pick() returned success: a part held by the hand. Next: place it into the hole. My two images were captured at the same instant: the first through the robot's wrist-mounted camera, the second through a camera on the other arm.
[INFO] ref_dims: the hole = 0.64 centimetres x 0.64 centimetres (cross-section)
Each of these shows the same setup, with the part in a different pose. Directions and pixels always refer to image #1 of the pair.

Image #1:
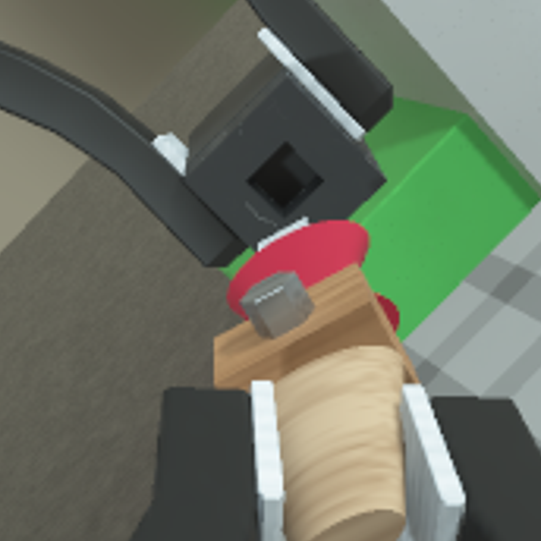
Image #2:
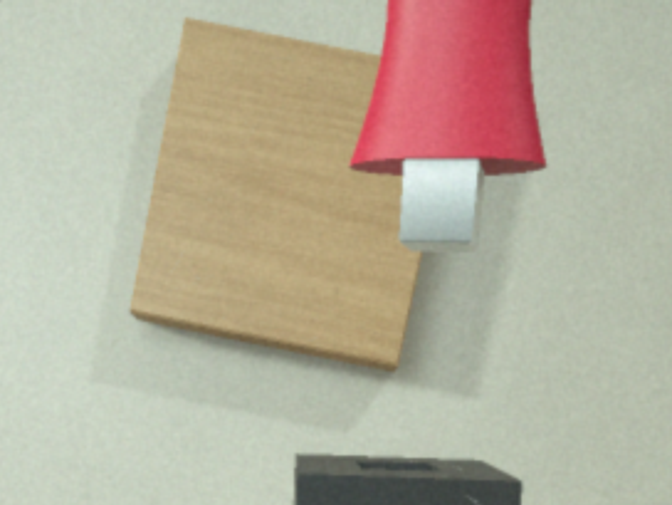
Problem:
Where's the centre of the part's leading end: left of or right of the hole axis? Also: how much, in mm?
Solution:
0 mm
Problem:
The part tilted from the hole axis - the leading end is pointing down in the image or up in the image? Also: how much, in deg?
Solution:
2° up
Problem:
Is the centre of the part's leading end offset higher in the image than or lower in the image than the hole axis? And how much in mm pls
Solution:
4 mm lower
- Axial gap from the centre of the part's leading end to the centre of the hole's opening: 17 mm

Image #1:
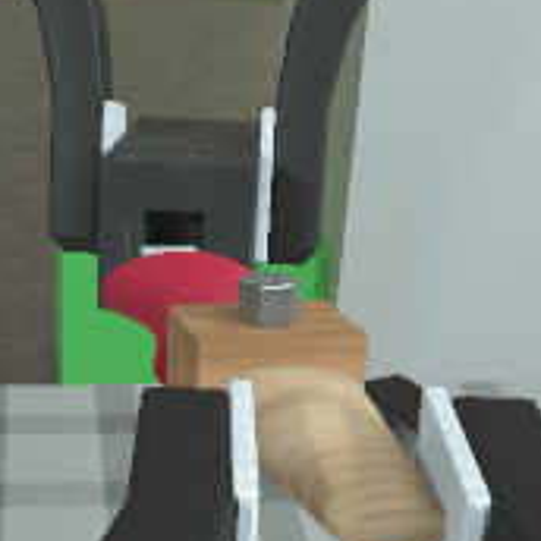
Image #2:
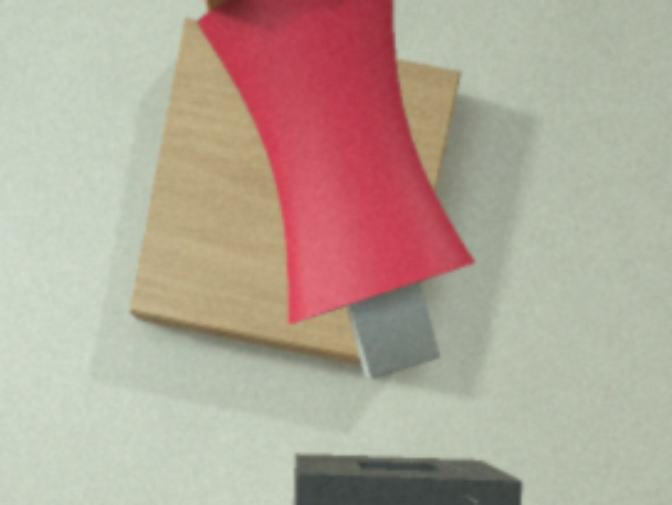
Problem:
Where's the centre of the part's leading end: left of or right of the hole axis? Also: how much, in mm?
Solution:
0 mm
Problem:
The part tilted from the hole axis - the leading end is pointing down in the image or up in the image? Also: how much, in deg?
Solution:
0°
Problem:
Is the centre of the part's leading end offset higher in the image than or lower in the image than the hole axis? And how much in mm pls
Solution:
2 mm lower
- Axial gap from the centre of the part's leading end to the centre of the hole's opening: 8 mm

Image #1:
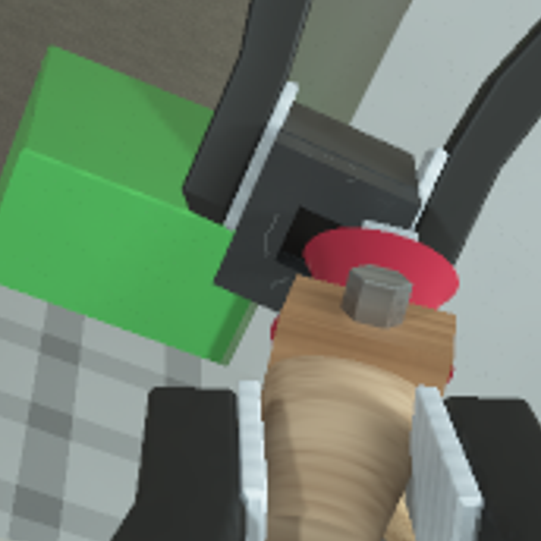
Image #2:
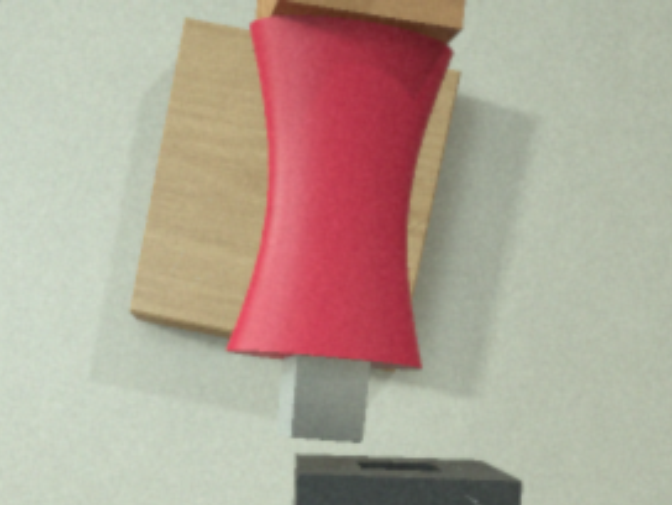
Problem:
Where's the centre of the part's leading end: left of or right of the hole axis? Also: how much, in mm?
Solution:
7 mm right
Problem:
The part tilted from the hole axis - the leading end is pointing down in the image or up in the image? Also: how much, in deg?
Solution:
3° up
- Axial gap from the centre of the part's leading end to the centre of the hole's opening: 2 mm

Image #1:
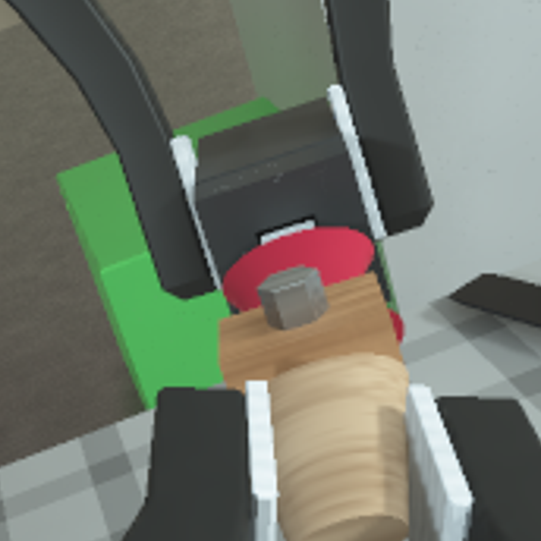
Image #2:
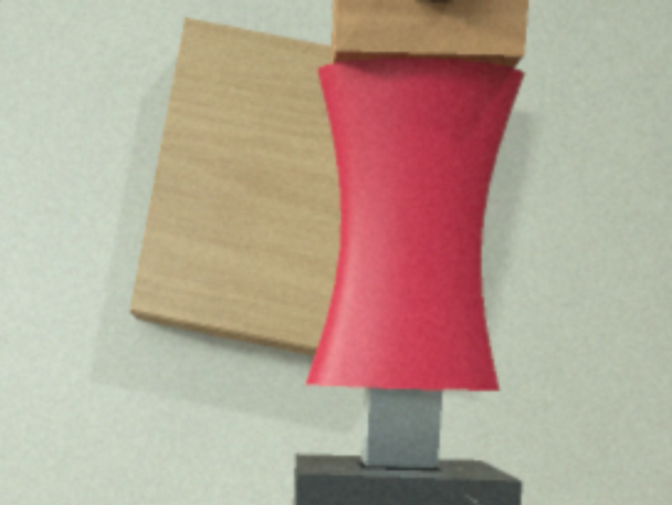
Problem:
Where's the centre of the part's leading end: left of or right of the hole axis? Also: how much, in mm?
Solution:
0 mm
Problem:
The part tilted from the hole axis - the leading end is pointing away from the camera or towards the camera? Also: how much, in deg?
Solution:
0°
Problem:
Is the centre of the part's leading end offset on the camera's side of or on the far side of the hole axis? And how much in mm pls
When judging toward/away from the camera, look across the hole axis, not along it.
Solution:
0 mm
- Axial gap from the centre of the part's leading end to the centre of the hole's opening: 0 mm

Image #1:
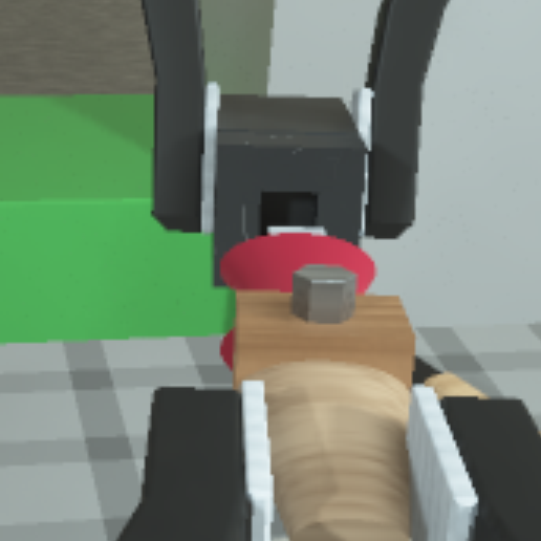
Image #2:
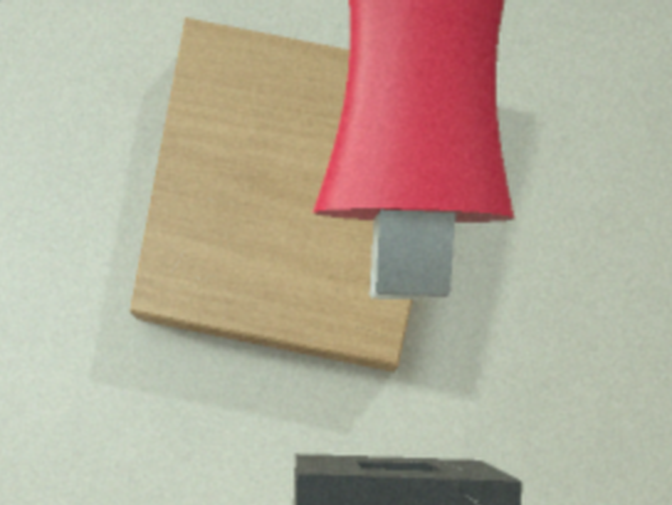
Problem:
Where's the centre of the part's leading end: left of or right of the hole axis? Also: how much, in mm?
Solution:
0 mm
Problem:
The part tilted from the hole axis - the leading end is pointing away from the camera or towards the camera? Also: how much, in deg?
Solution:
0°
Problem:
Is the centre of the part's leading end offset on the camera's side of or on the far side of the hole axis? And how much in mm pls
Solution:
0 mm
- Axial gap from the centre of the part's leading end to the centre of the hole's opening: 13 mm

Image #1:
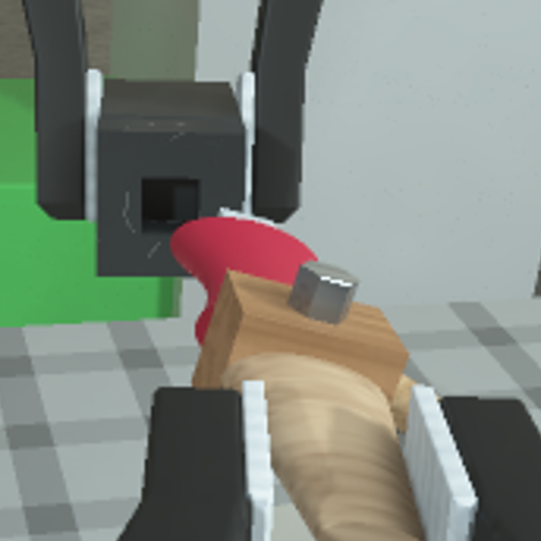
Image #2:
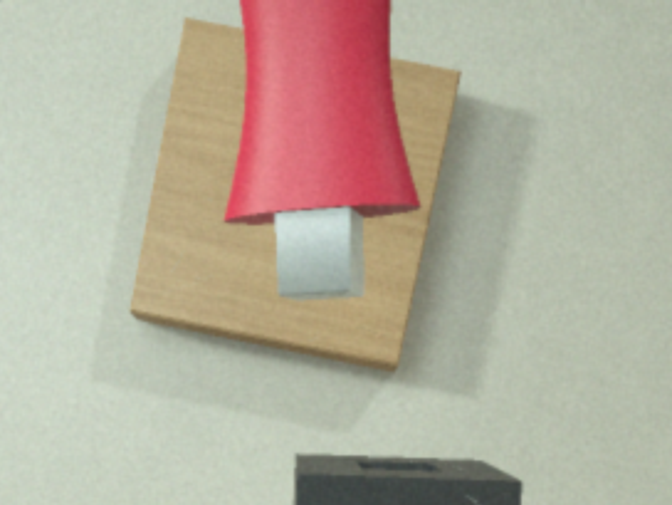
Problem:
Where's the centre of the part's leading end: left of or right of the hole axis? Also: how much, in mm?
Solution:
7 mm right
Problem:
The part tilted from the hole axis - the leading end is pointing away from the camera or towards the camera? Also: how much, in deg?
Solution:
2° towards
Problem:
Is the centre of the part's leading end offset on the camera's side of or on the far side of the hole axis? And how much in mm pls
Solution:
1 mm to the far side
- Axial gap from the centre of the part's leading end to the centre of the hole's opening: 13 mm
